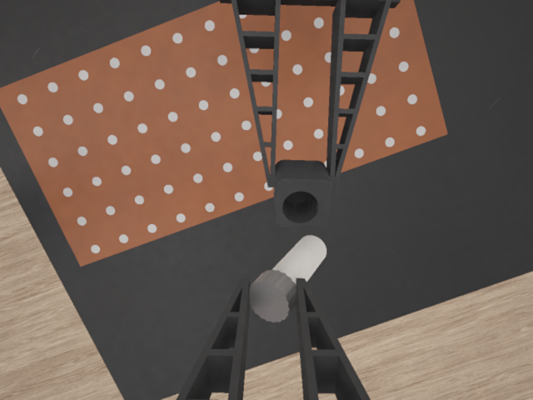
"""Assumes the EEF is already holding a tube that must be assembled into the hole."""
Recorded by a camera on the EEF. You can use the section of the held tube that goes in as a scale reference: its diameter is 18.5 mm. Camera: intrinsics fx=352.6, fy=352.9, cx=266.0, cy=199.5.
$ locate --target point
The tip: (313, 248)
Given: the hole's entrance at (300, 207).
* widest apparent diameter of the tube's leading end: 27 px
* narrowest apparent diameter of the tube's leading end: 22 px
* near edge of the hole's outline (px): (297, 191)
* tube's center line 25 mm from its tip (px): (297, 266)
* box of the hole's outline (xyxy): [282, 191, 318, 223]
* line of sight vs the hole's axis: 28 degrees
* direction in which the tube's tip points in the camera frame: [0.47, -0.32, 0.82]
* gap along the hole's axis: 5 mm
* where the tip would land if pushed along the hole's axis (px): (312, 243)
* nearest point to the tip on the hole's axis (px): (300, 211)

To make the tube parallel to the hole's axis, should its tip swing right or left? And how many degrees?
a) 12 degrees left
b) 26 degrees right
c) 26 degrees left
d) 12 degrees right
c

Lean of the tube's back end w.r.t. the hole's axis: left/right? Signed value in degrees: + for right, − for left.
-26

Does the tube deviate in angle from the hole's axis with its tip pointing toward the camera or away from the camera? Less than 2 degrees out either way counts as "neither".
away

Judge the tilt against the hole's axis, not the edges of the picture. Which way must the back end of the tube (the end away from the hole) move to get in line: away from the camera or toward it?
Away from the camera

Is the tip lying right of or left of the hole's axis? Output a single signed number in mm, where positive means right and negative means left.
4

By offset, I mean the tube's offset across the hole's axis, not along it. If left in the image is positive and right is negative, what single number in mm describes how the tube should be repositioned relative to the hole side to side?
+4 mm

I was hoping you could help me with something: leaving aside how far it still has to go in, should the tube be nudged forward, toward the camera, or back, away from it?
forward

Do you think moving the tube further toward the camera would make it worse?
No
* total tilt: 28 degrees
